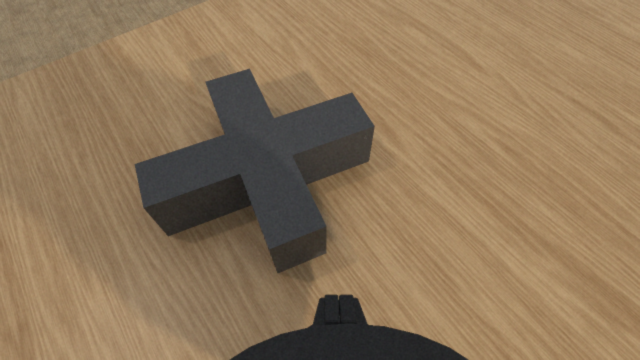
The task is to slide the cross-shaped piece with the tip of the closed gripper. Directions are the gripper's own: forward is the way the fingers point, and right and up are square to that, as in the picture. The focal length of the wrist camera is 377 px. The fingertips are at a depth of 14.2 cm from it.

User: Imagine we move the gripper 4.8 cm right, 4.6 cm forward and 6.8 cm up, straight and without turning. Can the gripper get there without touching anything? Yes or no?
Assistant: Yes

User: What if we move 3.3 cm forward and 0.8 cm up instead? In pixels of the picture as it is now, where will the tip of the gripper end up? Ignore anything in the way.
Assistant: [336, 261]
